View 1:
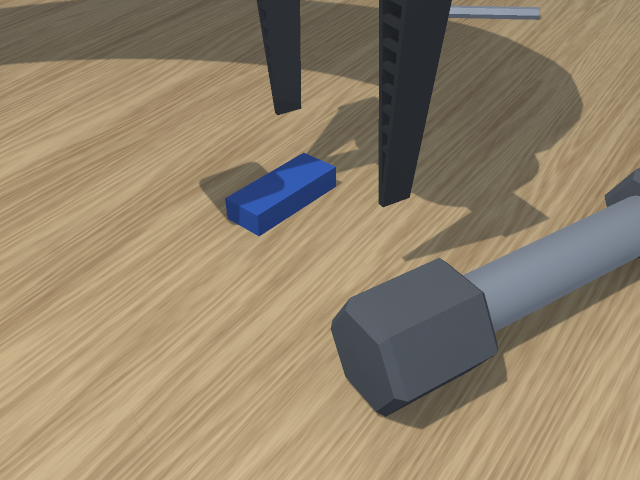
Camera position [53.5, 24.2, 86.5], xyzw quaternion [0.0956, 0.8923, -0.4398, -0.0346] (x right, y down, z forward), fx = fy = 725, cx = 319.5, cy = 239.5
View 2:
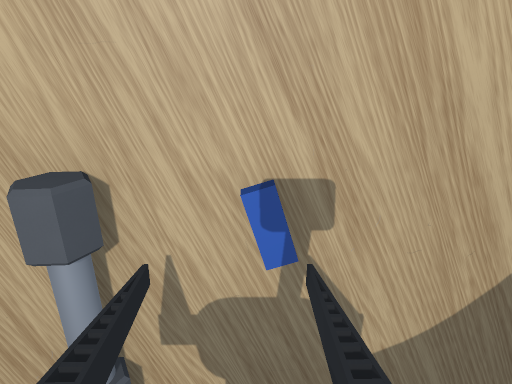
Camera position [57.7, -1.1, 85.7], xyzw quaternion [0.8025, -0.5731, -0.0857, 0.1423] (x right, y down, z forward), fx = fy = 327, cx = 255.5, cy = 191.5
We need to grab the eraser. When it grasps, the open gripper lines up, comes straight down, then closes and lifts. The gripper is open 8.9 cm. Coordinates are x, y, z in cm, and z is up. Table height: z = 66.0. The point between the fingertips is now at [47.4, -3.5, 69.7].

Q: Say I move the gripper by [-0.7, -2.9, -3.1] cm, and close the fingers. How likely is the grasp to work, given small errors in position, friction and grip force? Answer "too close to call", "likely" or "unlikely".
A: unlikely
